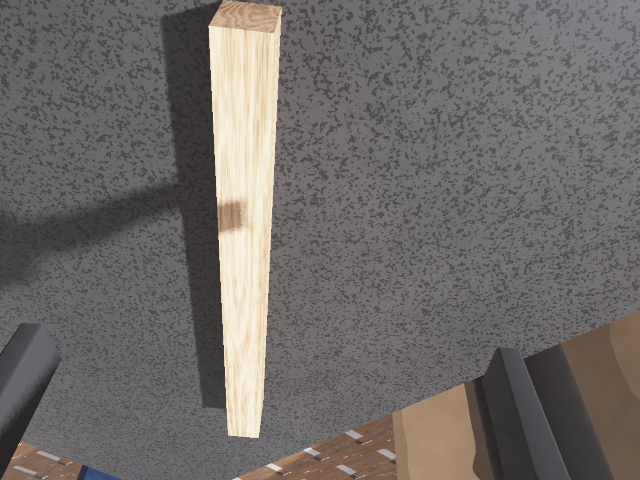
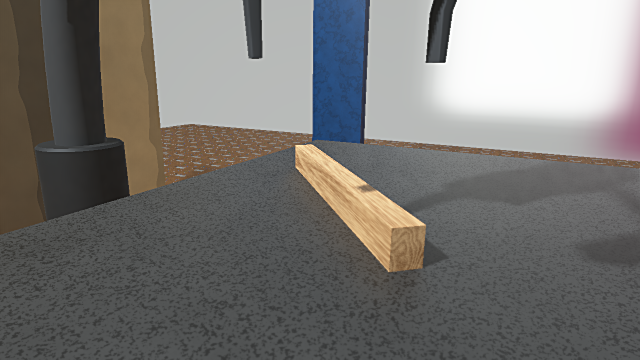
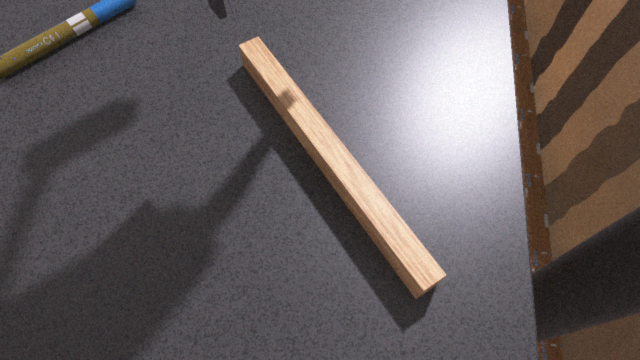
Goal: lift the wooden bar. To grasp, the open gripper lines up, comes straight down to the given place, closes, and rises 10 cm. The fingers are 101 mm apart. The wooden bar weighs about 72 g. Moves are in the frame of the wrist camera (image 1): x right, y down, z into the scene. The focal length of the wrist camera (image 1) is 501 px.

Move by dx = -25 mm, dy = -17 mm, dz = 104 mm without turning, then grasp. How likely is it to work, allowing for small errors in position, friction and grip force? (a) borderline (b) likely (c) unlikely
b

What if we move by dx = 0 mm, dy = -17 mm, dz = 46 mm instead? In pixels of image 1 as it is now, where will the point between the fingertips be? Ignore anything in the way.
(284, 268)

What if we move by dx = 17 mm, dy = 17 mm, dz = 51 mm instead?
(336, 371)

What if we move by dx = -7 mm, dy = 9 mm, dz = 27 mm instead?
(255, 363)

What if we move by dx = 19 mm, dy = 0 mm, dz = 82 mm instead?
(338, 306)

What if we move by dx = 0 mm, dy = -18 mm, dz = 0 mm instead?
(270, 275)

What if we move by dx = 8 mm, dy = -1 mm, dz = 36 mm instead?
(309, 323)

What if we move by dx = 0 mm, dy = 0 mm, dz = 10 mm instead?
(274, 344)
